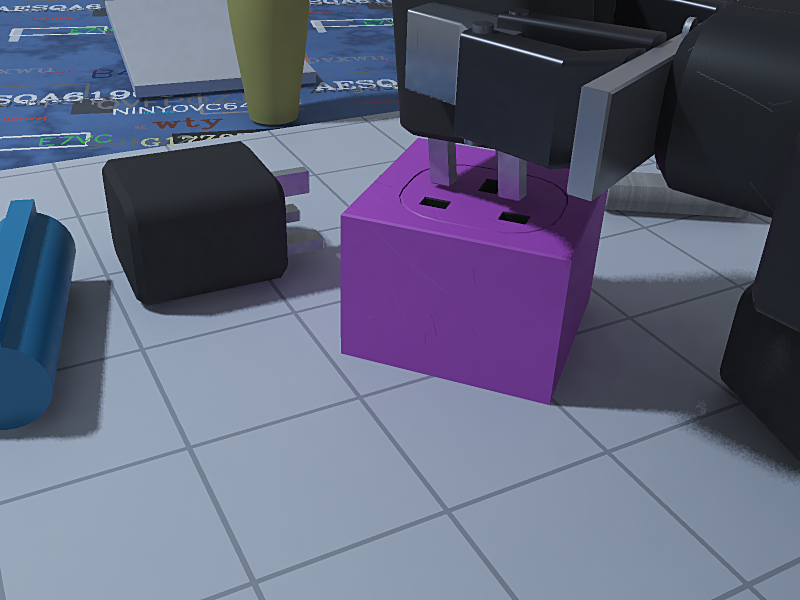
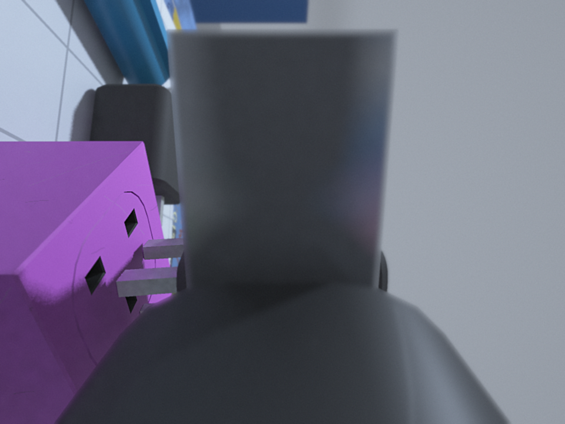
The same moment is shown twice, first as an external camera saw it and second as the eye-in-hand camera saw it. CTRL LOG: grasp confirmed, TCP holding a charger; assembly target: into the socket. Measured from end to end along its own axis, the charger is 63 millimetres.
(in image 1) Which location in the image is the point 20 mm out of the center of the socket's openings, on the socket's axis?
(490, 127)
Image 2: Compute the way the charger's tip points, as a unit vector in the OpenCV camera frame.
[-0.99, 0.05, -0.09]
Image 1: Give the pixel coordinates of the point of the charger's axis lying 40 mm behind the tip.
(493, 32)
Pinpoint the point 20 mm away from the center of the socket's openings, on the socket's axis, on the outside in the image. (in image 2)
(198, 274)
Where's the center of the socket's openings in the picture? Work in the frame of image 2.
(124, 274)
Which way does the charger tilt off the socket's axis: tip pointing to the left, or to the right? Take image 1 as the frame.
Right
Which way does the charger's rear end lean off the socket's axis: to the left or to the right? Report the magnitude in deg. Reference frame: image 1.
Left, 6°
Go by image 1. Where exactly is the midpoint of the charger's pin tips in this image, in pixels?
(495, 178)
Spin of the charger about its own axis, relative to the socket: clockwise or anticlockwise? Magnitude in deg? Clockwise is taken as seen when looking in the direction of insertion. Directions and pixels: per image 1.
Clockwise, 16°
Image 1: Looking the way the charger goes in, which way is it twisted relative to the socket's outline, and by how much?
Clockwise, 16°
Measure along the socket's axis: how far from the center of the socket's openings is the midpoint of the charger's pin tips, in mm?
3 mm
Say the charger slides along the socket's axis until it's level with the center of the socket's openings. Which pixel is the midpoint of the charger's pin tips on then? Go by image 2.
(128, 296)
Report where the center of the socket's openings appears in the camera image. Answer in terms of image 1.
(484, 196)
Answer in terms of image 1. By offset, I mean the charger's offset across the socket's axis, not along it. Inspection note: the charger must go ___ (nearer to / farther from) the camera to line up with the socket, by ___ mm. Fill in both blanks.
Nearer to, 7 mm
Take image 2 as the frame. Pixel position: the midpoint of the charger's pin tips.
(138, 296)
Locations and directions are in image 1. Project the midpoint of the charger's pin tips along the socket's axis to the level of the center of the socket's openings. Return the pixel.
(494, 187)
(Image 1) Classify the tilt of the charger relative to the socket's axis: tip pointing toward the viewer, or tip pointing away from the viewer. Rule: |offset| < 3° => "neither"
neither
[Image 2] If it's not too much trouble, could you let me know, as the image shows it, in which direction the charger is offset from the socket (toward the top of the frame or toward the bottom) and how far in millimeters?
Toward the bottom of the frame, 6 mm
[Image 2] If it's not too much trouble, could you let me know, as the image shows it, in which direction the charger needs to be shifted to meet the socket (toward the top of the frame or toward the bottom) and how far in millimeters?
Toward the top of the frame, 6 mm
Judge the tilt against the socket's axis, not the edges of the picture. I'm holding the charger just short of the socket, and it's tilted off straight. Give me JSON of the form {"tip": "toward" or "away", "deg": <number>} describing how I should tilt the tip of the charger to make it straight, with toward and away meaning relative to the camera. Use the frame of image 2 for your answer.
{"tip": "away", "deg": 5}
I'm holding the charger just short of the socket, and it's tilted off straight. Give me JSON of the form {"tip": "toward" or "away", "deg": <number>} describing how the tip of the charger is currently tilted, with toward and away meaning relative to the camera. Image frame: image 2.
{"tip": "toward", "deg": 5}
